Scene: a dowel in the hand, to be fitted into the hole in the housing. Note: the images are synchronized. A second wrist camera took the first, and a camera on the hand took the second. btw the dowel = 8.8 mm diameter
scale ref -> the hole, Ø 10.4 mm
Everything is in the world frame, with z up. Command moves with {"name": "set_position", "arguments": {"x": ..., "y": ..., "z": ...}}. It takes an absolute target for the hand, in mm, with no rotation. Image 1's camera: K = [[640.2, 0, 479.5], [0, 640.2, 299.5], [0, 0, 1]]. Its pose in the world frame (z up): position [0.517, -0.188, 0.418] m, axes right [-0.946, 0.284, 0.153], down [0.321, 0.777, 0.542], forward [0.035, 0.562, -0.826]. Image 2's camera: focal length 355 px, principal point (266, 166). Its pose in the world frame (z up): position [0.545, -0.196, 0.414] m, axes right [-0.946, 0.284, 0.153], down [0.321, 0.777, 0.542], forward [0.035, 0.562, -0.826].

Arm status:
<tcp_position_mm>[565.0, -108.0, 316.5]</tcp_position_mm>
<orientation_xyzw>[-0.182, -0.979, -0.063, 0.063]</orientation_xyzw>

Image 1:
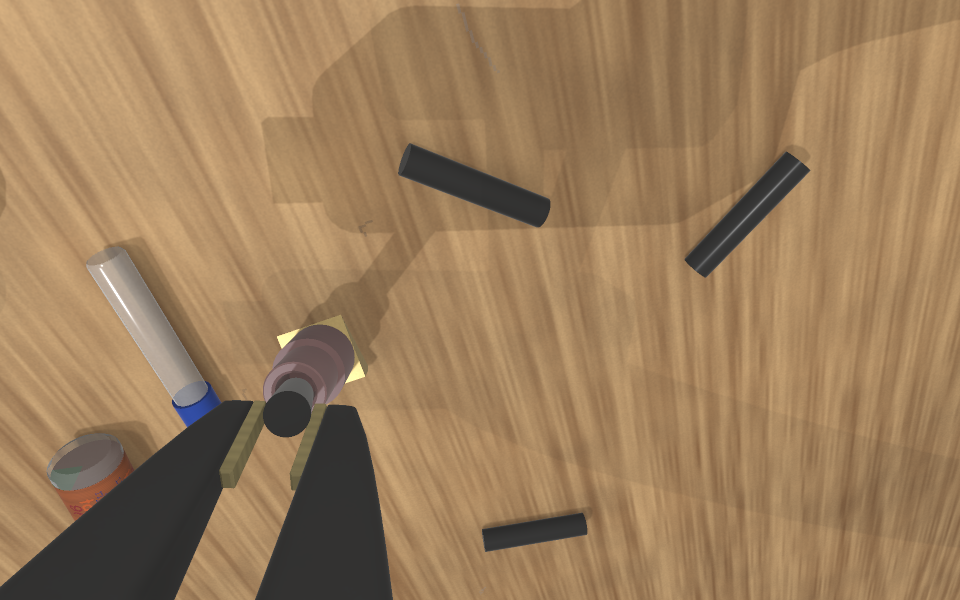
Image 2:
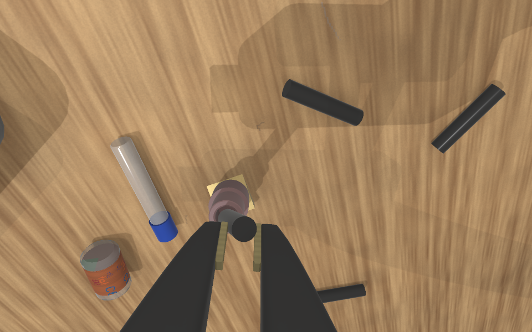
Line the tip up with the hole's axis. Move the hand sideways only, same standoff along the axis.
{"name": "set_position", "arguments": {"x": 565.9, "y": -108.1, "z": 316.5}}
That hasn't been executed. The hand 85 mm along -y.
{"name": "set_position", "arguments": {"x": 565.0, "y": -193.0, "z": 316.5}}
